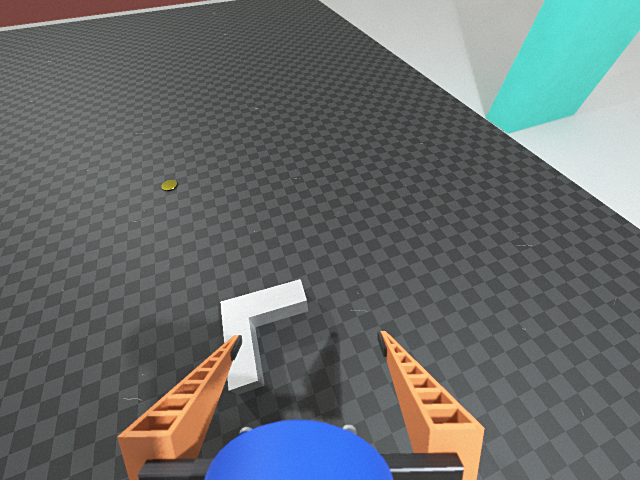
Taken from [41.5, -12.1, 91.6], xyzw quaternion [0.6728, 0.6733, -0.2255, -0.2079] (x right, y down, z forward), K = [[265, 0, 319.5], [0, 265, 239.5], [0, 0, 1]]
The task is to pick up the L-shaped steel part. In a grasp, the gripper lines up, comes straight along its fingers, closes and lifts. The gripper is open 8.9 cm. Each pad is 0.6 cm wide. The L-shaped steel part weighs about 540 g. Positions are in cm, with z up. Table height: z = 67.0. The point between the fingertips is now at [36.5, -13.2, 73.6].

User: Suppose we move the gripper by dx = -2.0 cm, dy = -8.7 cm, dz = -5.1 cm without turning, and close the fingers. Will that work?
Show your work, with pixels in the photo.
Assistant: Open fingertips: [163, 330] and [265, 328]
Their height above the table: 1.5 cm
Way in: clear.
The fingers overlap it by 2.1 cm from their tips.
Width at the pads: 2.2 cm
Once gripped, the pads press on it head-on.
Weight: about 540 g
Center of mass: [257, 325]
The pads can hold that.
Answer: Yes

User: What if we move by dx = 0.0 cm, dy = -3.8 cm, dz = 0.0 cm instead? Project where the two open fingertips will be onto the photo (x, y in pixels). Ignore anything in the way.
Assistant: [185, 338] and [319, 335]
